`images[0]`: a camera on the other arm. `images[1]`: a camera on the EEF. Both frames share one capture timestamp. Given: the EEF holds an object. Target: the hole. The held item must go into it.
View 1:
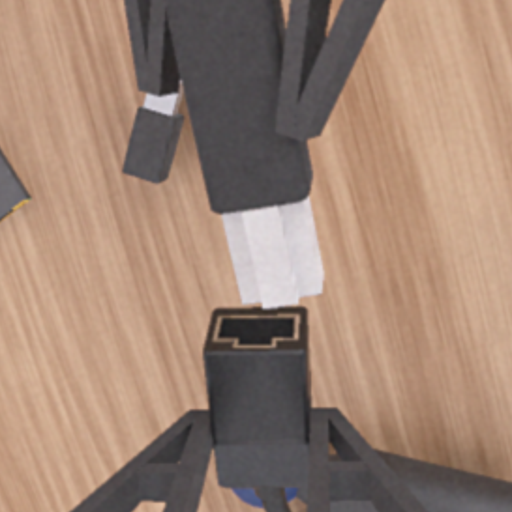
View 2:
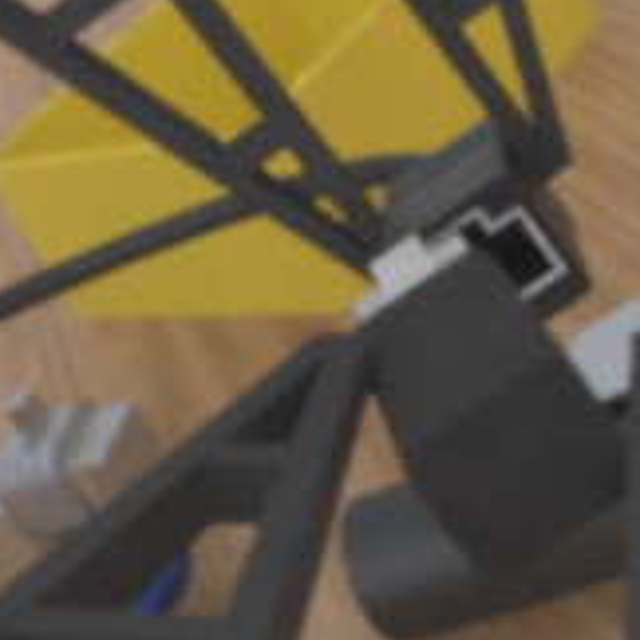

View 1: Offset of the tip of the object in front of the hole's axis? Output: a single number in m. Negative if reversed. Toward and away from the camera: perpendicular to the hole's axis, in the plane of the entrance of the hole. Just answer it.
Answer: 0.005

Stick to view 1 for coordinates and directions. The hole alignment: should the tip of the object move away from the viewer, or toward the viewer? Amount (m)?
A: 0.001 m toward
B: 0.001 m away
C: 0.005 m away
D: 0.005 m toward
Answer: C

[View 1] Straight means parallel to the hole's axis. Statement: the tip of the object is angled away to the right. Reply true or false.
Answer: true

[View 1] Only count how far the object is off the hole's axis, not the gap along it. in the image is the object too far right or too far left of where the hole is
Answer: too far right

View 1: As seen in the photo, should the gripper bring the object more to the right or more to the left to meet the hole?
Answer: It should bring it more to the left.

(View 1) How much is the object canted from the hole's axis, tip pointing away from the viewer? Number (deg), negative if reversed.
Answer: -1

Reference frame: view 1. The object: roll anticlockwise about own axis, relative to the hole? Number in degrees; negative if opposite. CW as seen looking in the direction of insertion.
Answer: -2

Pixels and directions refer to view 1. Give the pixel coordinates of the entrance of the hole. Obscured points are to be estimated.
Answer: (257, 327)

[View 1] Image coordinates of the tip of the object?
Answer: (284, 290)

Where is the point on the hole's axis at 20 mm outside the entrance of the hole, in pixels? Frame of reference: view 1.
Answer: (249, 208)

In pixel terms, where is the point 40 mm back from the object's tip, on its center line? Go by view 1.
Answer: (228, 21)

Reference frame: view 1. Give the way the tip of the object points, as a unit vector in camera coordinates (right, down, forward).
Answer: [0.16, 0.91, 0.39]

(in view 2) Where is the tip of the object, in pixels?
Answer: (424, 296)

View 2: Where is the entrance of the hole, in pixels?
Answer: (488, 275)

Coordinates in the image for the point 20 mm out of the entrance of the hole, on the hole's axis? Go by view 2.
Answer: (499, 345)

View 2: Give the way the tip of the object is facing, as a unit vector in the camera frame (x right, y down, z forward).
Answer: [-0.27, -0.10, 0.96]

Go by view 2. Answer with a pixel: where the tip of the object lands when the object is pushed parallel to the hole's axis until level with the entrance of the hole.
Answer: (422, 268)

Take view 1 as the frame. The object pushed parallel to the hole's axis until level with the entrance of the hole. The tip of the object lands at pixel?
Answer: (286, 340)
